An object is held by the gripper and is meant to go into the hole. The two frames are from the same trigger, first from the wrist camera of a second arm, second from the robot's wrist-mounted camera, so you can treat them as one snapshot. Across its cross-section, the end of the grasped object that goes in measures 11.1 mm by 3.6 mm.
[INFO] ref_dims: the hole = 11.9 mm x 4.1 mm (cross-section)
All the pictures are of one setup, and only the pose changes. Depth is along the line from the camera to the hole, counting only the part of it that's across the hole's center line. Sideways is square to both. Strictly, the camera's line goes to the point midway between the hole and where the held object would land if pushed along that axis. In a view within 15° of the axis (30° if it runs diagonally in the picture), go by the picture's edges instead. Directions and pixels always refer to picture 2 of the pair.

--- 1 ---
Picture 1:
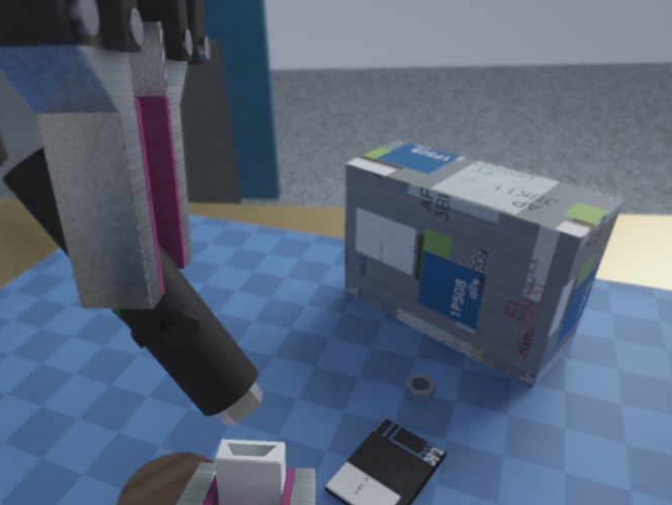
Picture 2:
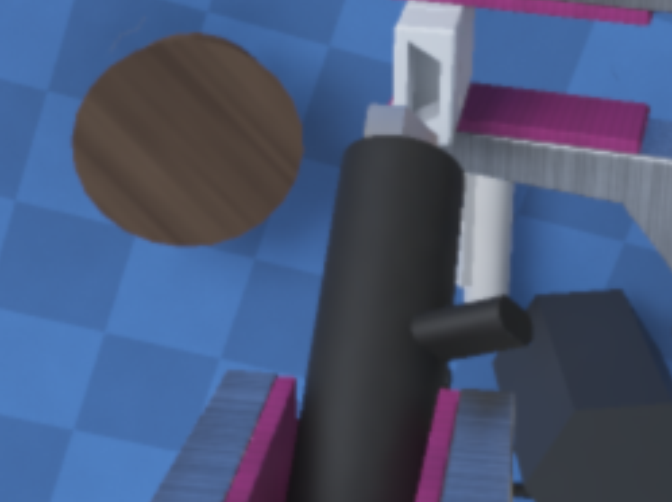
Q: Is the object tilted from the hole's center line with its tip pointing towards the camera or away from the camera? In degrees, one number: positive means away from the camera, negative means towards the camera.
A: -31

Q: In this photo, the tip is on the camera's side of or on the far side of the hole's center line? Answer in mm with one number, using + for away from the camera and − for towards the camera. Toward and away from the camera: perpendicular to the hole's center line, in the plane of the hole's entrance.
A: 0

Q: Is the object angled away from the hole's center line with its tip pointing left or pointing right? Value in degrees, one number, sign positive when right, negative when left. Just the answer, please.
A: -11

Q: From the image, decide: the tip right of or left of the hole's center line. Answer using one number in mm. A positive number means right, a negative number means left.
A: 0
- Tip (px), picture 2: [409, 124]
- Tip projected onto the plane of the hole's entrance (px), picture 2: [422, 89]
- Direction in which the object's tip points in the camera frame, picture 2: [0.09, -0.75, 0.66]

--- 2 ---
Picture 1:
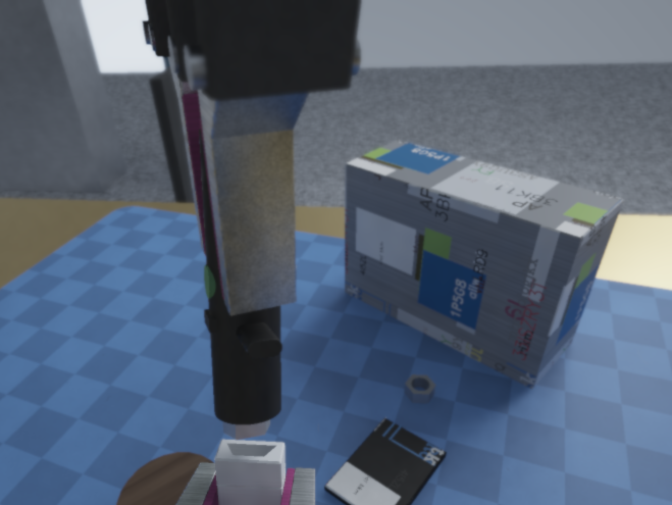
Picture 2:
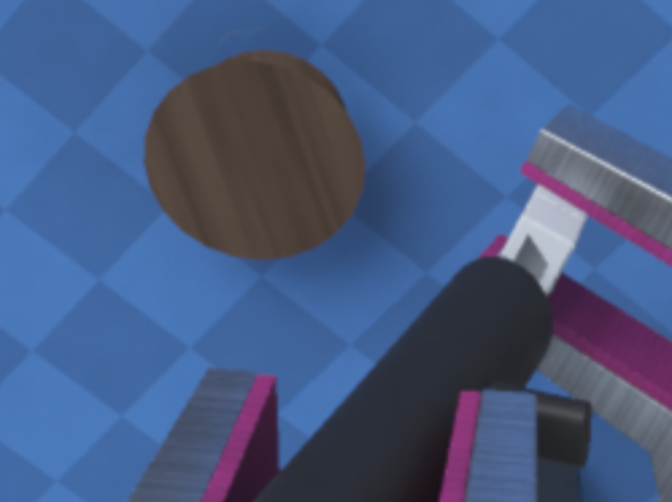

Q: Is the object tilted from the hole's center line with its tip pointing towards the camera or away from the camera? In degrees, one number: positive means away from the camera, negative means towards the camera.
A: 1

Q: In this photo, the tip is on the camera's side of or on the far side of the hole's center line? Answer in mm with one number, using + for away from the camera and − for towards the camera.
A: 0

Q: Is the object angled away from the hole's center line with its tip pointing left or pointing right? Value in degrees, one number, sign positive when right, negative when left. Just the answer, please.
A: 6

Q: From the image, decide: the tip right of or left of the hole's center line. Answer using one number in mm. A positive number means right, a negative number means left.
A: 0
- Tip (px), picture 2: [514, 296]
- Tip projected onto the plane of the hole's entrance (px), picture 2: [522, 279]
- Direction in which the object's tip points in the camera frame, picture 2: [0.35, -0.15, 0.92]
